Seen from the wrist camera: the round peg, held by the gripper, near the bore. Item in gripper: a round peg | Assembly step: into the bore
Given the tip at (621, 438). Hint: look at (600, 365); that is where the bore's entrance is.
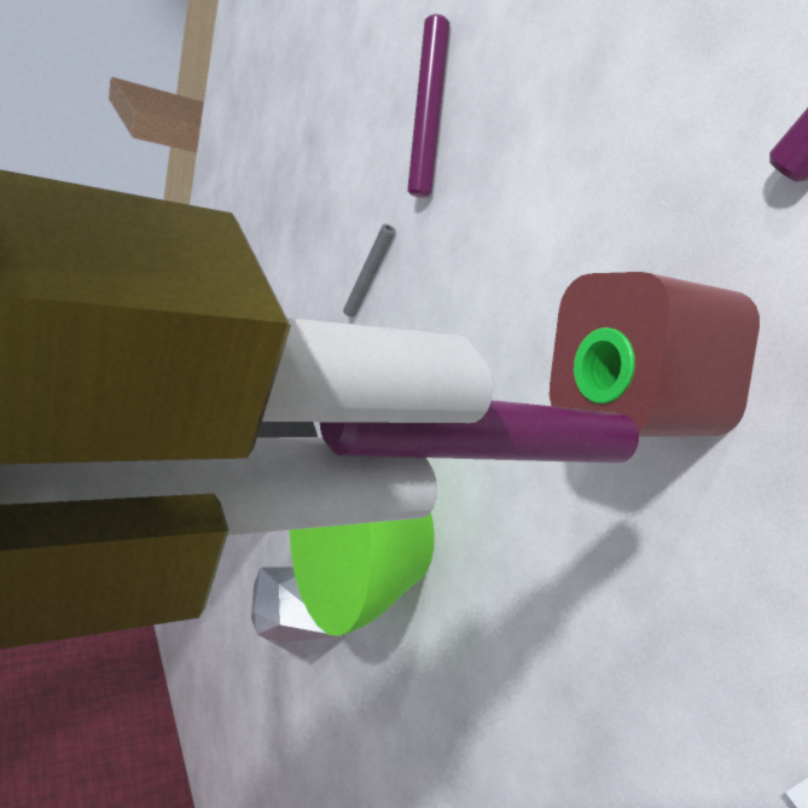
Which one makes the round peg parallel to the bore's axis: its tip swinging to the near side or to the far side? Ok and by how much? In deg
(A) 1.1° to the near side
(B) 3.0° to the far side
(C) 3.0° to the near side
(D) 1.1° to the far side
C
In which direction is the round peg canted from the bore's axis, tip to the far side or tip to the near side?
far side
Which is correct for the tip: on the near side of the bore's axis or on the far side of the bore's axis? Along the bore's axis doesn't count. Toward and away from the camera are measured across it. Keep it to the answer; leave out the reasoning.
near side
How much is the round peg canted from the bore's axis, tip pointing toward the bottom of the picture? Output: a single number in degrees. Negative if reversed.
+3.0
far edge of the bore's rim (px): (582, 366)
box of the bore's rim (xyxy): [581, 340, 621, 390]
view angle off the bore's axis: 41.3°
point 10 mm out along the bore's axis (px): (576, 363)
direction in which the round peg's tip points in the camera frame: [0.80, 0.05, 0.60]
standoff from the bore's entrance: 10.4 mm
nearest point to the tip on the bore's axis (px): (575, 363)
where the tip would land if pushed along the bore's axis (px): (647, 438)
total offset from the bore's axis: 25.8 mm
